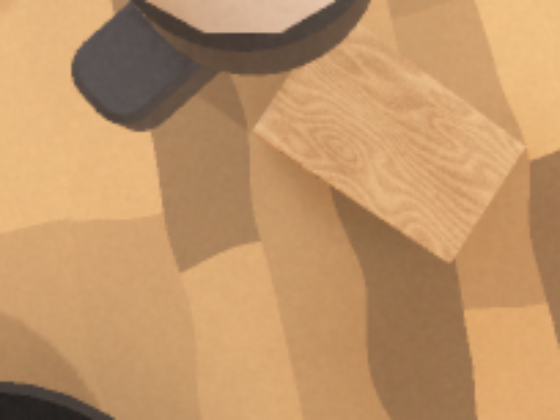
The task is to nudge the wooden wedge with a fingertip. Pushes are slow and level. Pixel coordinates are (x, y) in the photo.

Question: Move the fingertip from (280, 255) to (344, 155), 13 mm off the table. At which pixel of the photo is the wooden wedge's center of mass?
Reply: (365, 122)

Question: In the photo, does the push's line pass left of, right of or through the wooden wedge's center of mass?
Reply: Through it

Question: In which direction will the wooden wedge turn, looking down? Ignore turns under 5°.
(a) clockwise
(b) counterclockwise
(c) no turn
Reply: c
